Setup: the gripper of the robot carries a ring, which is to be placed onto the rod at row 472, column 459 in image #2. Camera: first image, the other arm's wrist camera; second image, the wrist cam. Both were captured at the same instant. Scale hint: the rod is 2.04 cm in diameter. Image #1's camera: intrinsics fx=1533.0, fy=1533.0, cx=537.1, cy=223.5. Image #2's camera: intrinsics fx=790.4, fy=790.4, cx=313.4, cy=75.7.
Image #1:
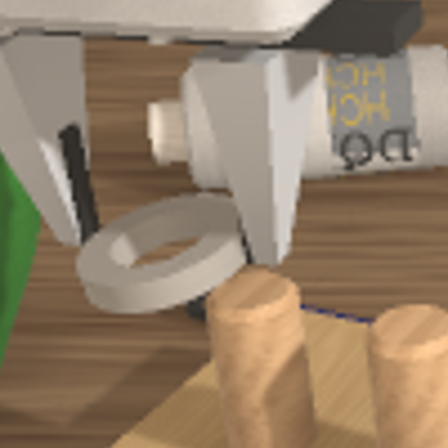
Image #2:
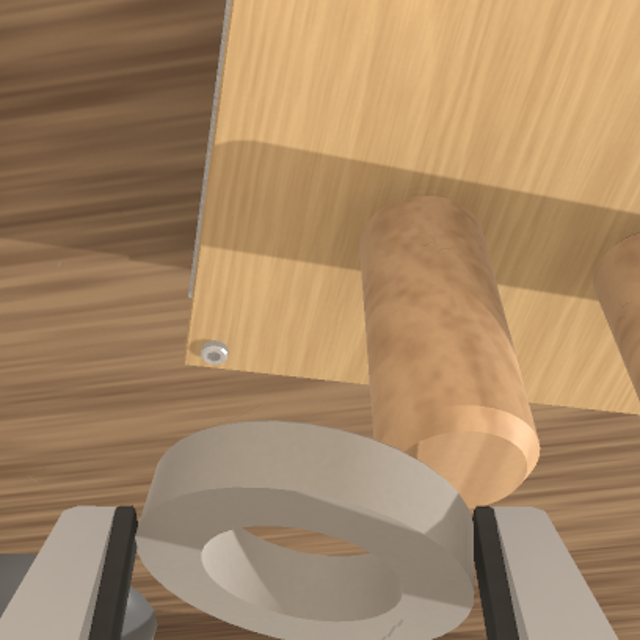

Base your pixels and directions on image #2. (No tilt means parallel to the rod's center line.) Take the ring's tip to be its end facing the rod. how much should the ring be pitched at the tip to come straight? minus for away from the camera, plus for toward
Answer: -3°
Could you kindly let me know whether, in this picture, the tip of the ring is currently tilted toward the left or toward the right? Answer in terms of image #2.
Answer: The tip is tilted toward the right.
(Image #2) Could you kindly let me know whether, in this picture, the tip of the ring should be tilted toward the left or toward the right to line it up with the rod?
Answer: The tip should be tilted toward the left.
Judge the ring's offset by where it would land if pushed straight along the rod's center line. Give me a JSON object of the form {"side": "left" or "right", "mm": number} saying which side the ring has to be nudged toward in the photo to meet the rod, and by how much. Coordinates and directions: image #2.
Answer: {"side": "right", "mm": 18.2}
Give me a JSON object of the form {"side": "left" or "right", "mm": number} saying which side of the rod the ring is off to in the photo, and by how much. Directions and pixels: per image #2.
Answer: {"side": "left", "mm": 18.2}
